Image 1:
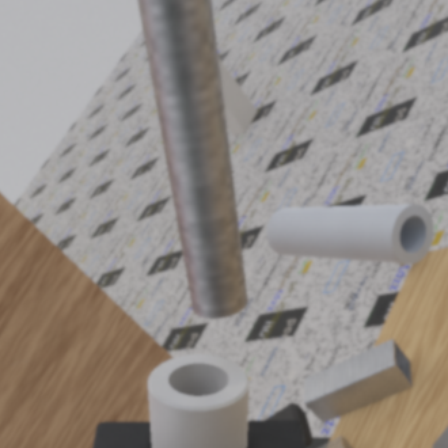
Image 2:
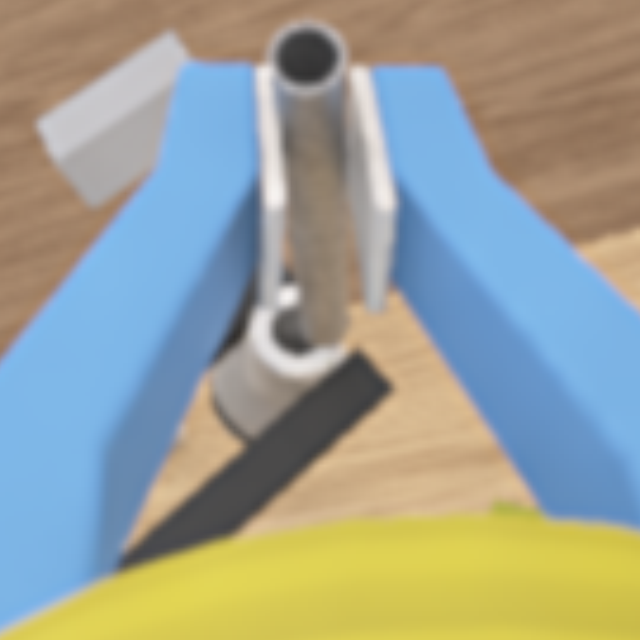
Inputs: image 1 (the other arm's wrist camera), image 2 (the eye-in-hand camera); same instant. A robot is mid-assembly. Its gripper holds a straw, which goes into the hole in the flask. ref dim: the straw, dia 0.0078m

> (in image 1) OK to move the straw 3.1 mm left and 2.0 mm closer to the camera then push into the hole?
Not yet. Swing the straw's back end 8.3° right, pivoting on its tip. Then make that move, and guide it straight in.
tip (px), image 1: (220, 304)
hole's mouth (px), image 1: (198, 379)
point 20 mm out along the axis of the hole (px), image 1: (197, 247)
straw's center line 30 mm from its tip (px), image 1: (184, 64)
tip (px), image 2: (324, 324)
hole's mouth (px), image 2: (297, 330)
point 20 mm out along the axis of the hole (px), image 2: (307, 306)
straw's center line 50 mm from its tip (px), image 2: (317, 213)
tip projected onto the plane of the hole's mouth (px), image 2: (318, 336)
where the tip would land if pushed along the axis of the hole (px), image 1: (219, 371)
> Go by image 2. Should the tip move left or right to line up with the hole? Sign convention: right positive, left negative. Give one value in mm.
-3.5
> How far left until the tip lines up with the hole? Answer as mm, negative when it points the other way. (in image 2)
3.5
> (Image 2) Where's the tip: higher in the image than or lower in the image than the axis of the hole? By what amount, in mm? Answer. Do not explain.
lower, 1.1 mm
